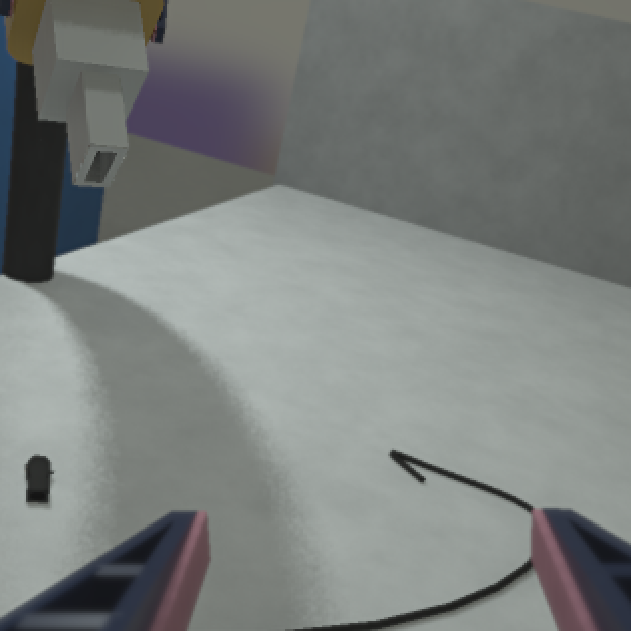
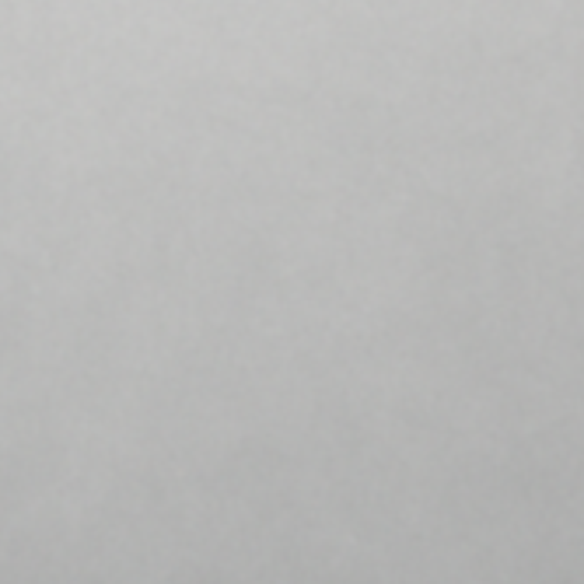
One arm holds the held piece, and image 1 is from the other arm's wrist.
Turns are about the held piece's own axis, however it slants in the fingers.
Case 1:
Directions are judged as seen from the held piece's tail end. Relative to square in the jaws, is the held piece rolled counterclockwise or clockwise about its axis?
Clockwise

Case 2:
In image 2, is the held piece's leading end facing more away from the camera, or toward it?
Away

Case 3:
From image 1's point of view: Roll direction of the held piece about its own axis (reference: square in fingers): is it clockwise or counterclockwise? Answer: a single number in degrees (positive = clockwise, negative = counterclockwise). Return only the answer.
-2

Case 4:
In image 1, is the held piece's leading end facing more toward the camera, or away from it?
Toward
